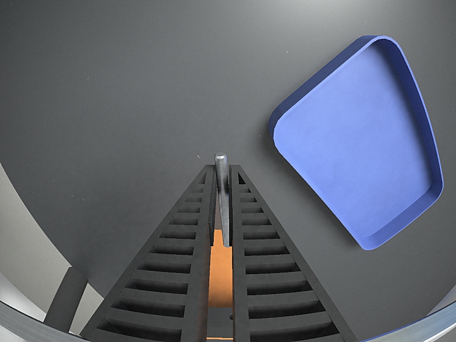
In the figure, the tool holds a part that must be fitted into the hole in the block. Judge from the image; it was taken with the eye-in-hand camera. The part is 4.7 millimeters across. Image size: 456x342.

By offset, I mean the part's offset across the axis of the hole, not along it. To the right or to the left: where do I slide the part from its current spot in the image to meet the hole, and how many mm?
To the right, 3.6 mm
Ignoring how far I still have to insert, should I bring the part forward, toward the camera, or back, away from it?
I should bring it forward.
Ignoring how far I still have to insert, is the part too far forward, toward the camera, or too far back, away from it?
It's too far back.
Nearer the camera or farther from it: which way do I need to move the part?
Nearer the camera.
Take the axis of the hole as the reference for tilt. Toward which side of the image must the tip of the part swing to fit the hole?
Left
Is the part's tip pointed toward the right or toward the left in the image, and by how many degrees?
Toward the right, 3°
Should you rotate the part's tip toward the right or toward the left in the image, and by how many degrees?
Toward the left, 3°
